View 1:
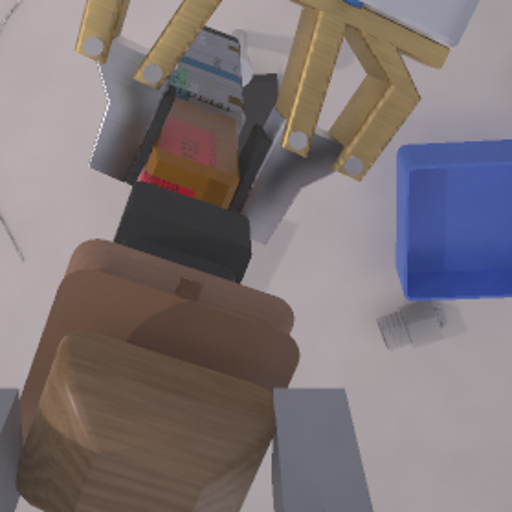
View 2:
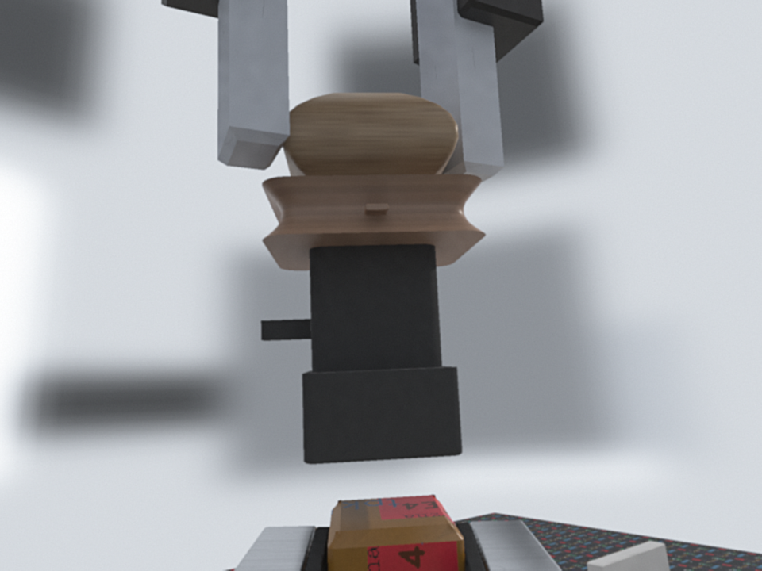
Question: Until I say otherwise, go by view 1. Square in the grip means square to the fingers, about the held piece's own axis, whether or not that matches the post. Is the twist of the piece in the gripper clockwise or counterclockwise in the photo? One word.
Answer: clockwise
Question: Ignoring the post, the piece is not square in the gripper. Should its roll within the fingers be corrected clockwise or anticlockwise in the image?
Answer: Anticlockwise
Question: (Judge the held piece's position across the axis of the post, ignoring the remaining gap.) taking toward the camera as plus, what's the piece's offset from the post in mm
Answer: -7 mm
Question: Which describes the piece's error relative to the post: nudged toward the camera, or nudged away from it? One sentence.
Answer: It's nudged away from the camera.
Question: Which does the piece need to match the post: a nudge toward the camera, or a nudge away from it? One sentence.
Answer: It needs a nudge toward the camera.
